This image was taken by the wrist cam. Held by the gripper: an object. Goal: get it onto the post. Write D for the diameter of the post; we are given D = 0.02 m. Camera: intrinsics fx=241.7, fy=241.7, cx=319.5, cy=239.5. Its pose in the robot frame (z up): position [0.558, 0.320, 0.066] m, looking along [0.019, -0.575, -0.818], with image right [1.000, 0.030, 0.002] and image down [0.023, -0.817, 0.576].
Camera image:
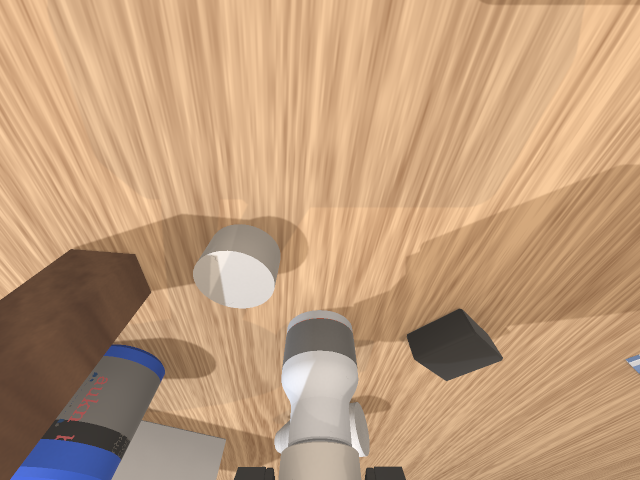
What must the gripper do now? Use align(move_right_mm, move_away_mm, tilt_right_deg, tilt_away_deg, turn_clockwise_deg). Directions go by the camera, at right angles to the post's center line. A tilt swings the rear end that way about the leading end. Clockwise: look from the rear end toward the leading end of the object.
align(0.0, 0.2, 0, 0, 0)

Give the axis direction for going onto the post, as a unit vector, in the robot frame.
[0.00, 0.00, -1.00]

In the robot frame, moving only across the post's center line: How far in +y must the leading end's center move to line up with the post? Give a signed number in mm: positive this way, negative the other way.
-0.2

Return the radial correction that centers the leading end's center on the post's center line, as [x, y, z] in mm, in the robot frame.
[0.0, -0.2, 0.0]
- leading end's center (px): [319, 454]
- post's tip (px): [320, 449]
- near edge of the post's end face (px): [319, 437]
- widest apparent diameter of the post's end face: 64 px
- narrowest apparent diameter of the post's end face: 21 px
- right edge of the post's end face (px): [352, 449]
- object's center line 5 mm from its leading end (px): [319, 476]
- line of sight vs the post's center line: 76.0°
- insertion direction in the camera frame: [0.00, -0.58, 0.82]
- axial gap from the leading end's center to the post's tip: 1.3 mm
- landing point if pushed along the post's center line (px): [319, 448]
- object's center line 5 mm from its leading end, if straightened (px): [319, 476]
